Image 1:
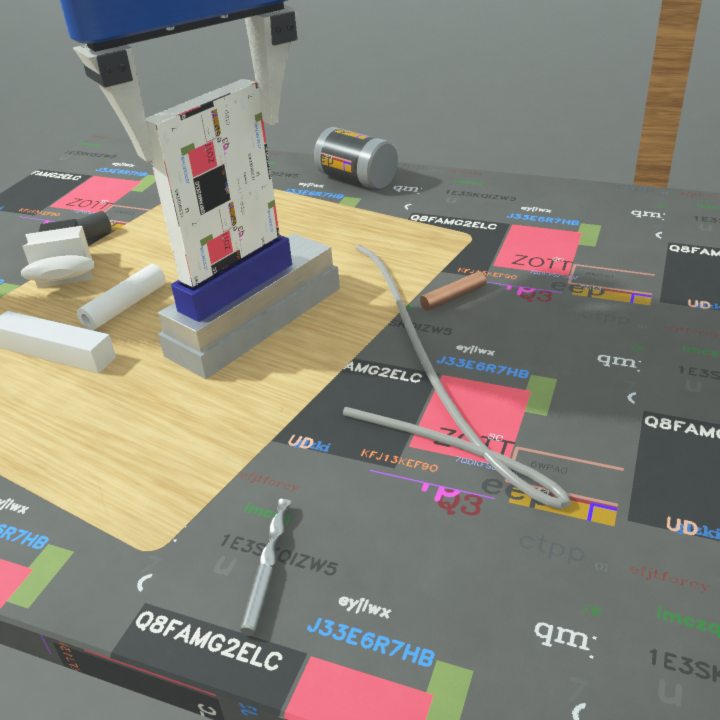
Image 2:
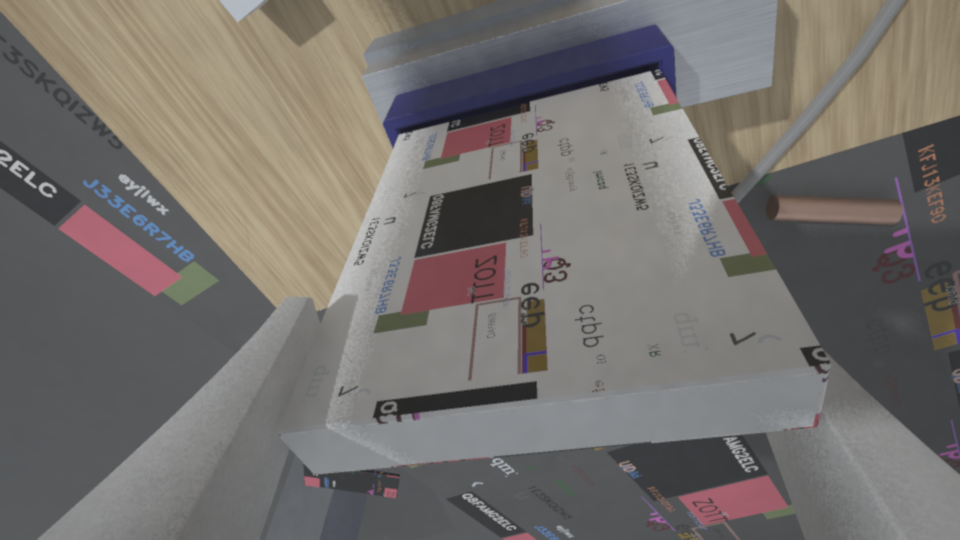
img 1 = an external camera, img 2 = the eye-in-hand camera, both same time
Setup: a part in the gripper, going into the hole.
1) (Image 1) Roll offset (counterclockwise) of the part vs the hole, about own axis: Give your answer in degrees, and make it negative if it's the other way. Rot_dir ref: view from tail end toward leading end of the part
0.0

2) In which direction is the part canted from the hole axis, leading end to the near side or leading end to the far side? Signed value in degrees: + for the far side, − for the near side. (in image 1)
0.3

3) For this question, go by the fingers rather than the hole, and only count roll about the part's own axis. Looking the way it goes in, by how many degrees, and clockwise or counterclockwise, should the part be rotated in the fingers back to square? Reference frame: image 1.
It should be rotated 15.1° clockwise back to square.

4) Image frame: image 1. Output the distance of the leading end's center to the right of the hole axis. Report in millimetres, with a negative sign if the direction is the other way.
0.0
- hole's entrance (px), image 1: (232, 260)
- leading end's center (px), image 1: (231, 257)
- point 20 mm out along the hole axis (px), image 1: (227, 235)
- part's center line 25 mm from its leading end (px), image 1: (225, 225)
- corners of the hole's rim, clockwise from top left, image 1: (178, 283), (266, 233), (281, 239), (193, 290)
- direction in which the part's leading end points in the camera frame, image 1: [0.06, 0.79, 0.61]
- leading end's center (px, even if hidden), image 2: (526, 124)
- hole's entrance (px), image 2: (526, 121)
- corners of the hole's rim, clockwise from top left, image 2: (398, 130), (659, 63), (662, 111), (414, 170)
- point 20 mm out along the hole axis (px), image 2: (527, 149)
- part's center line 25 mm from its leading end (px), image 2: (527, 161)
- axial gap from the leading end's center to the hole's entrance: 2.2 mm
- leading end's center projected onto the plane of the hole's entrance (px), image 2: (526, 121)
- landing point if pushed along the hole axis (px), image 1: (232, 260)

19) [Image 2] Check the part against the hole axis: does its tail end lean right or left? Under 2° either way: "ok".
ok

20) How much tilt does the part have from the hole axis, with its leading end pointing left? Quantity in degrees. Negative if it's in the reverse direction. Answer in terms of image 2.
-0.4

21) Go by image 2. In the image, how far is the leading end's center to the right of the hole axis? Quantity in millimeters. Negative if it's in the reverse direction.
0.0

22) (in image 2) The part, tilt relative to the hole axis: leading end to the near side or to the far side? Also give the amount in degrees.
0.1° to the near side

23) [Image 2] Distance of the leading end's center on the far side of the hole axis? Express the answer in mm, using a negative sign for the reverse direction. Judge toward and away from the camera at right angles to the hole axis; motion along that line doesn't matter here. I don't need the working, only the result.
0.0
